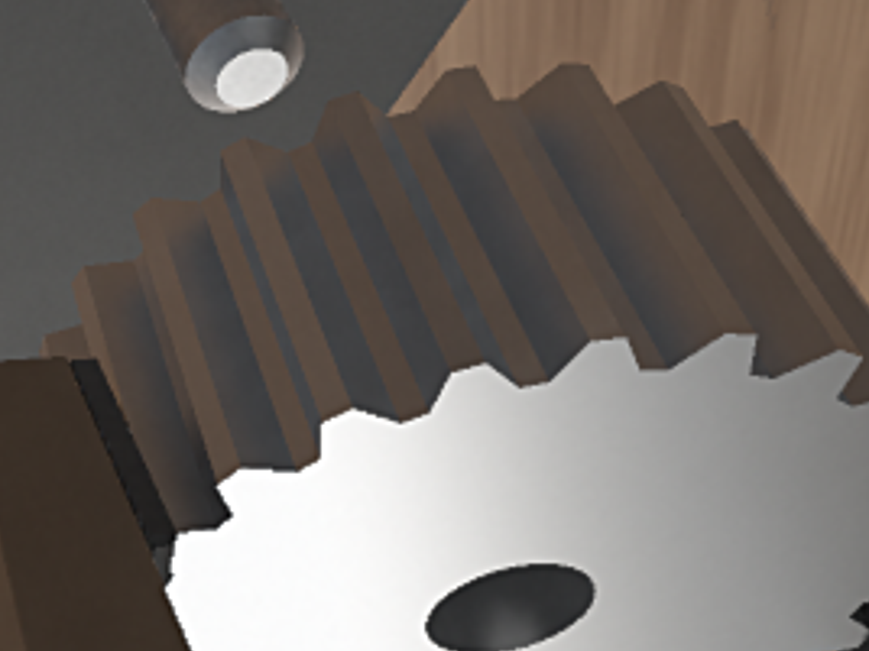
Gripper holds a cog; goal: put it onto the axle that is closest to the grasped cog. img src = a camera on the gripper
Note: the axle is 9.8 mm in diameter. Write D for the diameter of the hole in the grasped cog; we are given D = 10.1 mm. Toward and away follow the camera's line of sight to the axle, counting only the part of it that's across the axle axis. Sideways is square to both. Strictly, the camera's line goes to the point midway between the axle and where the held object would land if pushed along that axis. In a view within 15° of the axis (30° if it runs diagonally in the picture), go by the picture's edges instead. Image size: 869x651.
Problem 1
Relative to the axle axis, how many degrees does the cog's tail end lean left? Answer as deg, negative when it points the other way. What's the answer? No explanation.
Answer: 4
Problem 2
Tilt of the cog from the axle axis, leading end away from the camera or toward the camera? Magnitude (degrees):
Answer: Toward, 1°
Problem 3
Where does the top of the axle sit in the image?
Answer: [251, 78]
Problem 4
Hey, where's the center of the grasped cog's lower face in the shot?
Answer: [395, 346]
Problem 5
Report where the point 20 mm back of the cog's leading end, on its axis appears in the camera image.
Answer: [497, 582]
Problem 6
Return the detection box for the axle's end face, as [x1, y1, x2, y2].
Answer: [216, 49, 287, 106]
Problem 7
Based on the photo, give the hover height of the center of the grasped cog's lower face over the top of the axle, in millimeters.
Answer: 31 mm
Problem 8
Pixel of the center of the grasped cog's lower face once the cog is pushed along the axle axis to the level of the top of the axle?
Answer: [251, 78]
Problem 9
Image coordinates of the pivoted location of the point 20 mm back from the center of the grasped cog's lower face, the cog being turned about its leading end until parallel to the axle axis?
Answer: [517, 573]
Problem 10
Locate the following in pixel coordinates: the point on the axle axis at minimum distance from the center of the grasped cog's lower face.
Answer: [395, 346]
